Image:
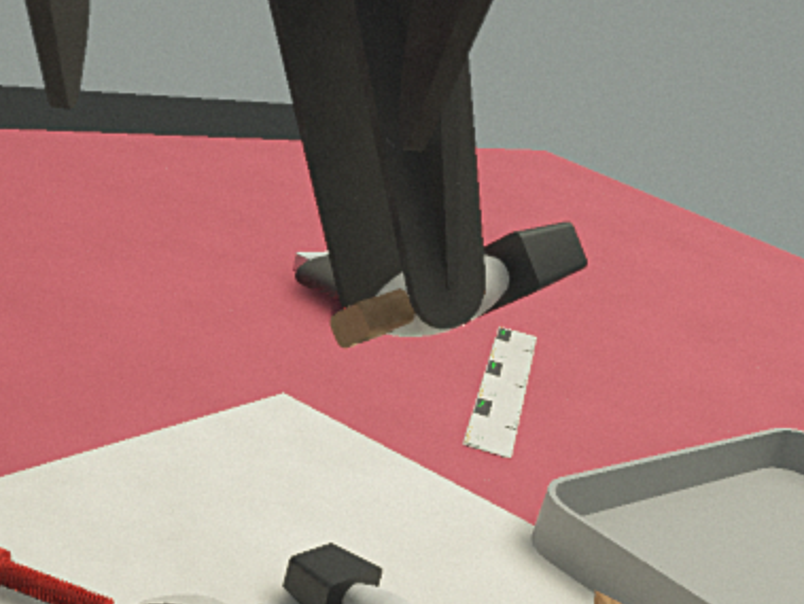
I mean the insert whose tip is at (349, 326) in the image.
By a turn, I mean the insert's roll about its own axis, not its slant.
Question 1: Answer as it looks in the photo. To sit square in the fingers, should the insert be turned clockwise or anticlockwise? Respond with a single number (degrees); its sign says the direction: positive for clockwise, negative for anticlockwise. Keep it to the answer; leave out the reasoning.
+17
